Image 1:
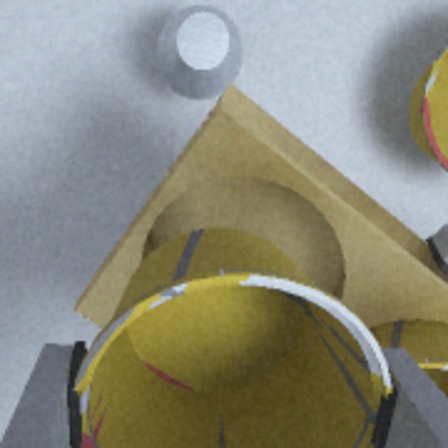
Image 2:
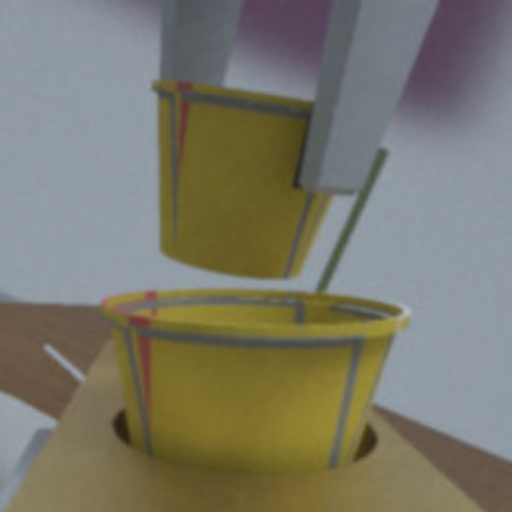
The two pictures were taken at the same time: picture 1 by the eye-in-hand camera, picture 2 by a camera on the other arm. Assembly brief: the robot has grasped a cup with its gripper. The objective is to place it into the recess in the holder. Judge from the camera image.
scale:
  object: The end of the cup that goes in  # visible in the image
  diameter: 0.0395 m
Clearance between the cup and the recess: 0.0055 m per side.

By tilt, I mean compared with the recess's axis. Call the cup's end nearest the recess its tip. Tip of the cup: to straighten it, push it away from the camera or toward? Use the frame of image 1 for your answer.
Toward
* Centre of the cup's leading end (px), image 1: (214, 316)
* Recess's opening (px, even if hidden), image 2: (219, 360)
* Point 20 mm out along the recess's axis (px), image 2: (223, 288)
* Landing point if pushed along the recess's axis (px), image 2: (224, 357)
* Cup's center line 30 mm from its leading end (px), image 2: (254, 136)
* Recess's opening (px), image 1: (240, 278)
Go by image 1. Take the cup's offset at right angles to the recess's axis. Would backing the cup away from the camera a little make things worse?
No
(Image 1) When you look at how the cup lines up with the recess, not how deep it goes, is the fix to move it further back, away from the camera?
Yes
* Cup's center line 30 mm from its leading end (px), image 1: (226, 395)
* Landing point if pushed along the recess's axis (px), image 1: (229, 262)
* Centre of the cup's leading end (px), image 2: (229, 259)
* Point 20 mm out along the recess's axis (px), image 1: (230, 317)
